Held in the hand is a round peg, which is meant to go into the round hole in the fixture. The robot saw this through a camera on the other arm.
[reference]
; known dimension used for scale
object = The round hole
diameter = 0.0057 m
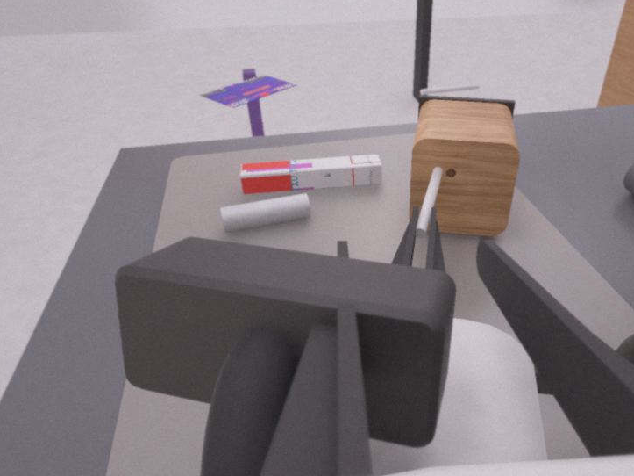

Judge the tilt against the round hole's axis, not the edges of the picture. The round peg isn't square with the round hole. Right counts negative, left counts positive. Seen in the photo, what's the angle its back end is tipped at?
5°
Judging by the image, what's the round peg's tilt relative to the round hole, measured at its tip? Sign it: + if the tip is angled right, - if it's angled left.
5°
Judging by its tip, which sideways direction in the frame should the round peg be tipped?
Left
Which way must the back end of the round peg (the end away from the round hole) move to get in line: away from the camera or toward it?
Away from the camera
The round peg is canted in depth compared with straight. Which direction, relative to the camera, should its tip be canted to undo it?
Toward the camera
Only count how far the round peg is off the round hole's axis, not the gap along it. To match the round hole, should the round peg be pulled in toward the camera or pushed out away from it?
Pushed out
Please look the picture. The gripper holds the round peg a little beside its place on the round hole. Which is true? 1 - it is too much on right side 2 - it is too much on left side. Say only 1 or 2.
2
